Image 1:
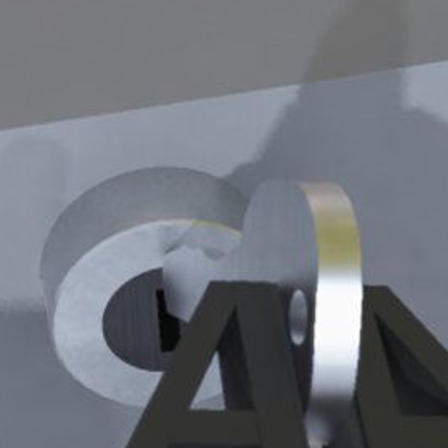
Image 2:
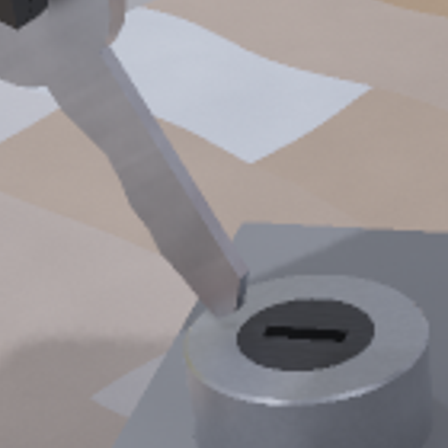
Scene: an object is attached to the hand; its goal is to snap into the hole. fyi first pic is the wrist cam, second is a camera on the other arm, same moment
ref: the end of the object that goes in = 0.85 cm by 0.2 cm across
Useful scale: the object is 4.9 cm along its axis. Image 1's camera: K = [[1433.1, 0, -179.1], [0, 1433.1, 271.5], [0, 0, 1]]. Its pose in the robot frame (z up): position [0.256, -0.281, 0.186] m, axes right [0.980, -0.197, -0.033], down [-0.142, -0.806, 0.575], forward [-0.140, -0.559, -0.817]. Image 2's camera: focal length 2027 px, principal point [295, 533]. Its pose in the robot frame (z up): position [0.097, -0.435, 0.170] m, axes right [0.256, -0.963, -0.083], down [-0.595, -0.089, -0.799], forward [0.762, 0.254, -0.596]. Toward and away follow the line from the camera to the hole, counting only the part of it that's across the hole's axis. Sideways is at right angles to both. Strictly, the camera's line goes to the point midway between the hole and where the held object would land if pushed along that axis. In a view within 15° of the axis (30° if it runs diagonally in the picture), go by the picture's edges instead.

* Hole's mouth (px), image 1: [168, 320]
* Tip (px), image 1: [172, 269]
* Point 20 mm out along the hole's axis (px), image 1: [202, 443]
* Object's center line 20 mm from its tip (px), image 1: [224, 286]
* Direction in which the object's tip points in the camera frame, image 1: [0.01, -0.08, 1.00]
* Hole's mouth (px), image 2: [305, 334]
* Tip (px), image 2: [231, 311]
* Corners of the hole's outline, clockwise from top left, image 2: [268, 325], [348, 331], [343, 342], [262, 337]
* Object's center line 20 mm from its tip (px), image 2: [128, 147]
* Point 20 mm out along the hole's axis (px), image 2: [289, 160]
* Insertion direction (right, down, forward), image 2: [0.08, 0.80, 0.60]
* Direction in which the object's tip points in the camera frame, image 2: [0.52, 0.80, 0.30]
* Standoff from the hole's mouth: 1.8 mm
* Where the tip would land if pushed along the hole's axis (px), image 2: [232, 326]
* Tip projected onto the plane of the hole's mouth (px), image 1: [169, 259]

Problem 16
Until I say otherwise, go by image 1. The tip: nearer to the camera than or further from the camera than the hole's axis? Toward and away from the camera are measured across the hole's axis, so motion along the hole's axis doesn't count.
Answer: Nearer

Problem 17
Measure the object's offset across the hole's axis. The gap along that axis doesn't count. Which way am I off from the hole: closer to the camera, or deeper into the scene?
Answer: Closer to the camera.

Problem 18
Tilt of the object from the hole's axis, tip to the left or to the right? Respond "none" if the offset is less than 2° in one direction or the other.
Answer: Left

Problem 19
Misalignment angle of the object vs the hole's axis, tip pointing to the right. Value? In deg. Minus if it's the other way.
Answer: -11

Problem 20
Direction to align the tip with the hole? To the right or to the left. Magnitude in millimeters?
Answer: Left, 1.8 mm

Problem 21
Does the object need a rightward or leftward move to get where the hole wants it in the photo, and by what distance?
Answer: Leftward, 1.8 mm

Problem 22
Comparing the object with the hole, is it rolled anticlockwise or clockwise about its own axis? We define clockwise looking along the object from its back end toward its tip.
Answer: Clockwise

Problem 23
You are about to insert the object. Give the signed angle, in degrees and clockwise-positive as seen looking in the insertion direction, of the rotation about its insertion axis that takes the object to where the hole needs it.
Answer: -12°

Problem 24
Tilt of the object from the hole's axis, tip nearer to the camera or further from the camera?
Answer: Further

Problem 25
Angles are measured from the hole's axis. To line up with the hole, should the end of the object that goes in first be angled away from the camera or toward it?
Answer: toward

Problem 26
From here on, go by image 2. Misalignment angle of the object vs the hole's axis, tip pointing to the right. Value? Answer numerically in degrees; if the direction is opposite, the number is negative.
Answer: 25
